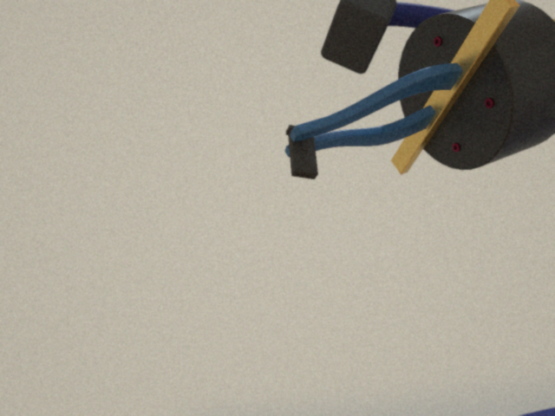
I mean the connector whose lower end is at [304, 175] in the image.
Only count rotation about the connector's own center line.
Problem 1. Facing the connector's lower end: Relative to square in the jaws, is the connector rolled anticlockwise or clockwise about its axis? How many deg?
clockwise, 7 deg

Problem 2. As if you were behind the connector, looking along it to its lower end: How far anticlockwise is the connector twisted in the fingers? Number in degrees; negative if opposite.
7

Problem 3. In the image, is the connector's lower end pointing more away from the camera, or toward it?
toward

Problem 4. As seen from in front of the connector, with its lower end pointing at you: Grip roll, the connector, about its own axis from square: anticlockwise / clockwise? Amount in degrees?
clockwise, 7 deg
